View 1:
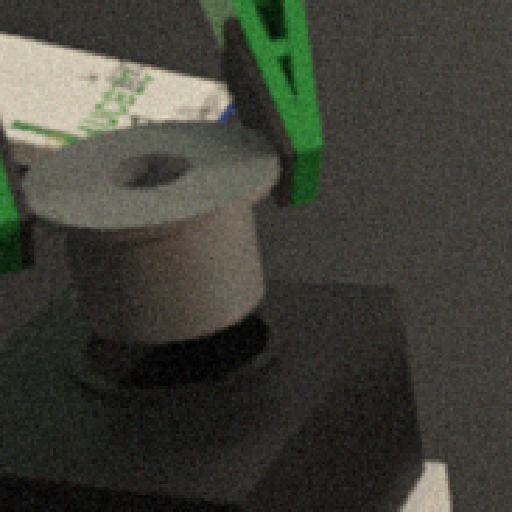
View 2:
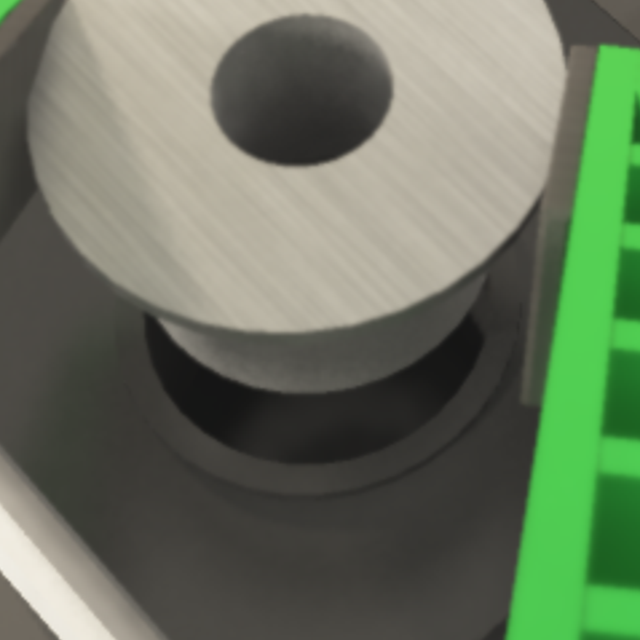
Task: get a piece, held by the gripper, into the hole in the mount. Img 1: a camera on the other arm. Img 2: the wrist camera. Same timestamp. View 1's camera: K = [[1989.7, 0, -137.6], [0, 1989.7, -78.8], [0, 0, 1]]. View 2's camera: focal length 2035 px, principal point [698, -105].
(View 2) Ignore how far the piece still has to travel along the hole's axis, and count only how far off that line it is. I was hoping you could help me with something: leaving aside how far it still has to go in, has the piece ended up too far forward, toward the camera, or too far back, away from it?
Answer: back
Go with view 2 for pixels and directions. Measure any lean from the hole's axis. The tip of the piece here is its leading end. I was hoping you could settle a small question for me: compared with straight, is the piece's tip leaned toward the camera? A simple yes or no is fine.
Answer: Yes
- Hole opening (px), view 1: [175, 343]
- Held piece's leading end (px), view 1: [169, 296]
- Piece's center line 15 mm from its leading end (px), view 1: [153, 207]
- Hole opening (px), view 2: [320, 297]
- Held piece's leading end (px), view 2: [318, 227]
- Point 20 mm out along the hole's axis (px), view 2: [304, 186]
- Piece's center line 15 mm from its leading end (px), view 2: [307, 131]
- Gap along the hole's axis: 8.8 mm
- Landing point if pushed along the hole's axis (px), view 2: [325, 274]
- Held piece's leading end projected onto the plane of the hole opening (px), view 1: [179, 349]
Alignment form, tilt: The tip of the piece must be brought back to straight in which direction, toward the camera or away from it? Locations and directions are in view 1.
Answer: The tip must be brought back 1.8° toward the camera.
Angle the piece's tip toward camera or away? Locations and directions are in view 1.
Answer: toward
